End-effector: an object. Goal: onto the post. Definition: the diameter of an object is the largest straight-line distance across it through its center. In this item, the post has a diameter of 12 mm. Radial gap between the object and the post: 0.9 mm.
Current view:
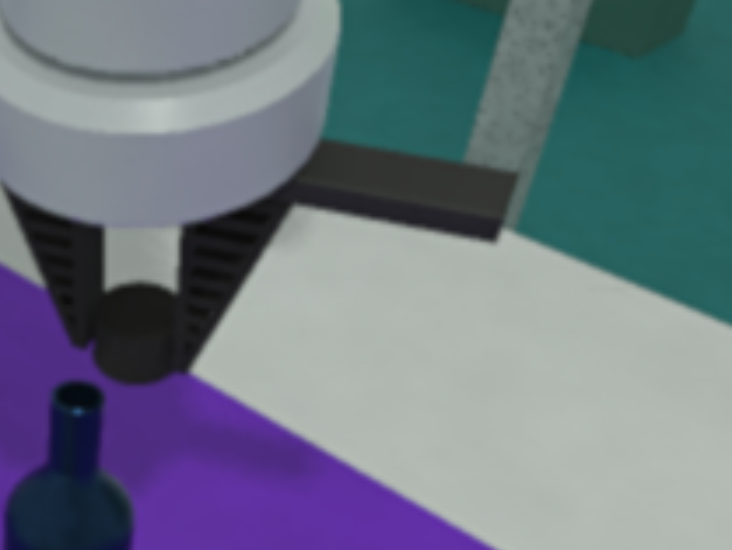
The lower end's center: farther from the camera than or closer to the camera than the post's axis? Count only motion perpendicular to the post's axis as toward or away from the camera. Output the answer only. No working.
Farther

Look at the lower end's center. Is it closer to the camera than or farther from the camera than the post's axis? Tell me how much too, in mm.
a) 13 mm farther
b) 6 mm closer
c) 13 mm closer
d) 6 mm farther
d

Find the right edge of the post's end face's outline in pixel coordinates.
[105, 397]

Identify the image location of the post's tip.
[77, 395]

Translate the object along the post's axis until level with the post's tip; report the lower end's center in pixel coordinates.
[133, 383]

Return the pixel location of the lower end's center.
[136, 355]

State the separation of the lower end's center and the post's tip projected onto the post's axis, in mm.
8 mm

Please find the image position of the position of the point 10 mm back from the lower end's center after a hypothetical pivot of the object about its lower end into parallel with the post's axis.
[140, 316]

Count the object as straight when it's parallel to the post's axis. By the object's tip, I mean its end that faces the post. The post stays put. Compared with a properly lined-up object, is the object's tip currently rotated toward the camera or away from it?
The tip is rotated 7.3° away from the camera.
